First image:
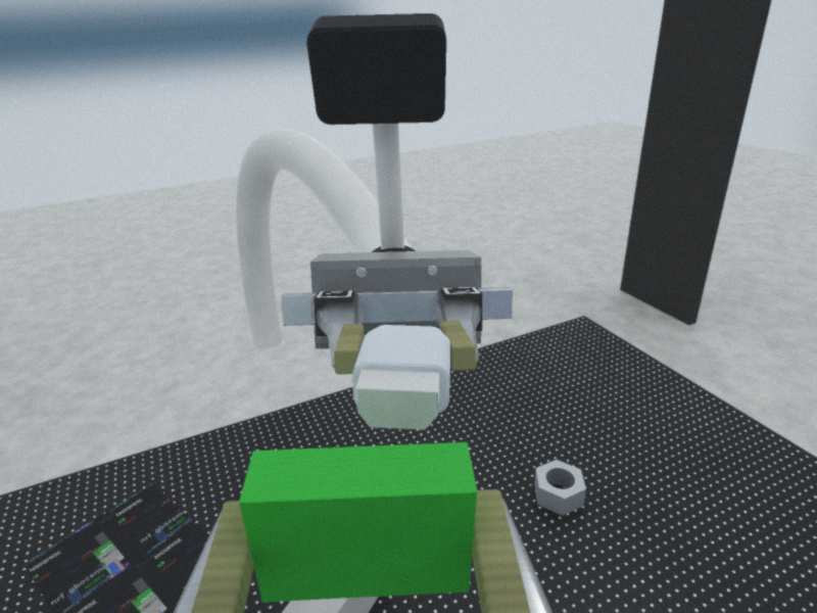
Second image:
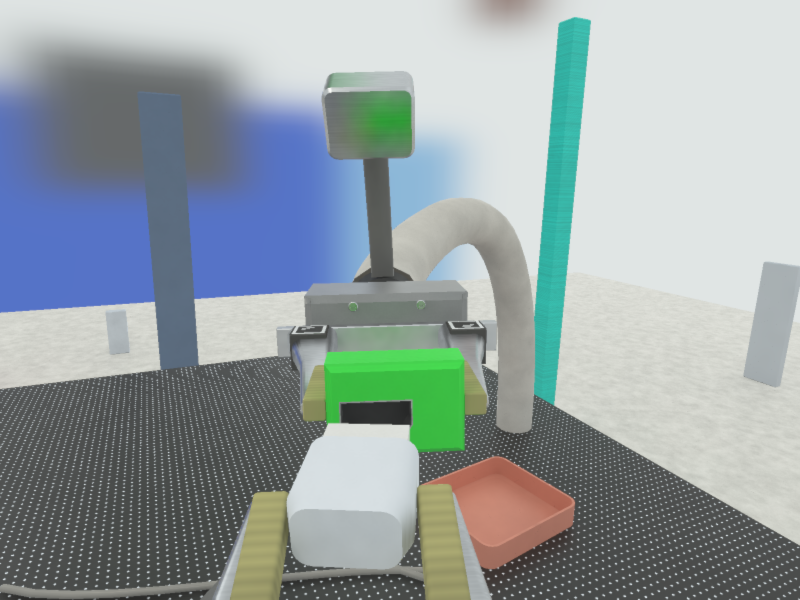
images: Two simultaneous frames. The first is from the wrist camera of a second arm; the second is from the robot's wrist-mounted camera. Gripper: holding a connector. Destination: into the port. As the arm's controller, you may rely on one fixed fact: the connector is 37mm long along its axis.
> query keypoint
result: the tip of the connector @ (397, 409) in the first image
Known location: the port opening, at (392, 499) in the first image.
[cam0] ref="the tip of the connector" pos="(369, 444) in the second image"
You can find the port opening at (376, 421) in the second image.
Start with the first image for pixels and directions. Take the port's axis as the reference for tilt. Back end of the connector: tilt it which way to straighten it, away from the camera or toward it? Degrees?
Toward the camera, 5°
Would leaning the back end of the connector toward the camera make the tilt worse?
No
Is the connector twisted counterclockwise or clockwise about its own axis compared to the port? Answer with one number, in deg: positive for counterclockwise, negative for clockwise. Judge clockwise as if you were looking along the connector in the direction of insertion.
0
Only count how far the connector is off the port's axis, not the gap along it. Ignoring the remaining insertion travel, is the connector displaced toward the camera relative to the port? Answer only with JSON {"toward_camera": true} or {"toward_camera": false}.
{"toward_camera": true}
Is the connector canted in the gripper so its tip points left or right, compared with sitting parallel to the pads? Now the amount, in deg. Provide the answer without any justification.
left, 8 degrees
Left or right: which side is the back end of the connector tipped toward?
Right
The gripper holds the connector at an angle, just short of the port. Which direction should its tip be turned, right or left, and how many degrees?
Right, 8 degrees
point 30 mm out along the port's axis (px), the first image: (390, 414)
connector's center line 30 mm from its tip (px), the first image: (406, 355)
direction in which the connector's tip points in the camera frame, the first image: [-0.08, 0.42, -0.90]
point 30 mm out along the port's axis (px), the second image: (377, 467)
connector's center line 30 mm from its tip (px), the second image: (351, 516)
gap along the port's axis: 26.2 mm
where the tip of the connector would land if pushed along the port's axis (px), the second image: (370, 407)
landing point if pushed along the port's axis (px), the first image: (400, 484)
